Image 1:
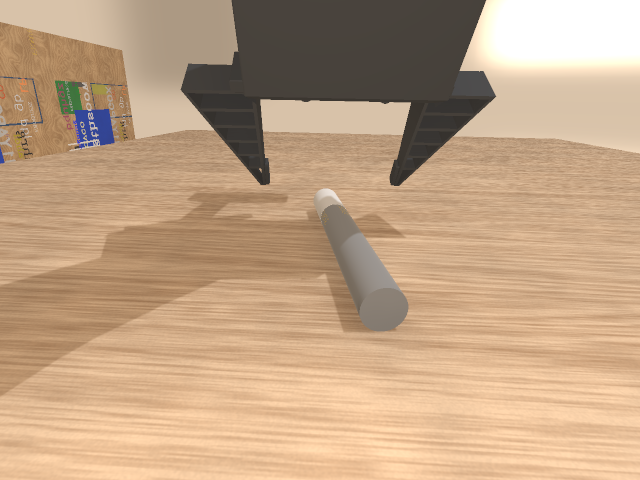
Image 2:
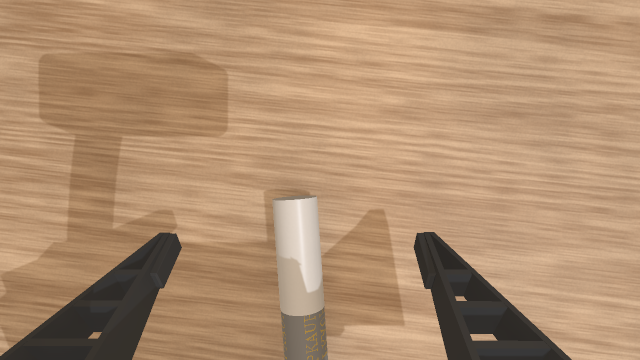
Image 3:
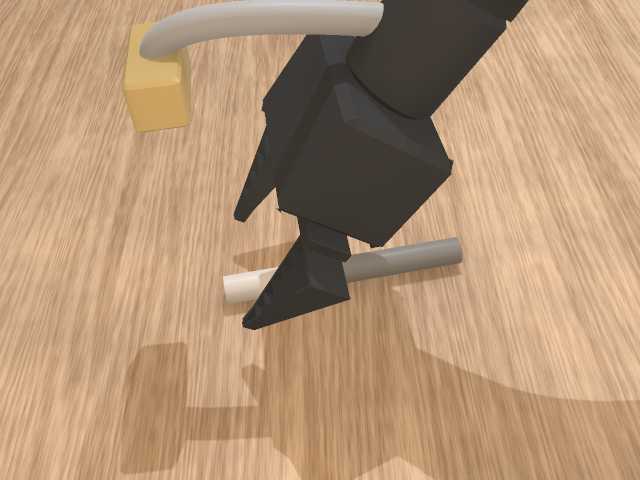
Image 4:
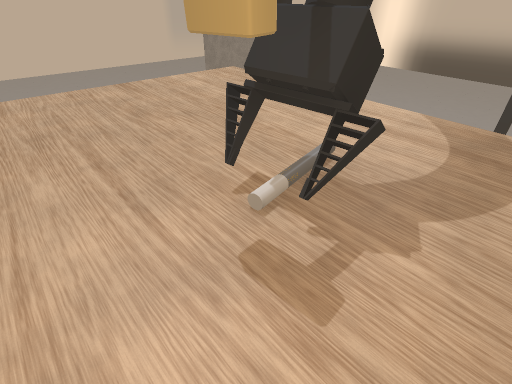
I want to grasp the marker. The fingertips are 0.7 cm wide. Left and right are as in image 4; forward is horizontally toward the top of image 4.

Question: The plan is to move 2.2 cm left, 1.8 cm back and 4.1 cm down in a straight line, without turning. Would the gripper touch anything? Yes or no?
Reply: Yes
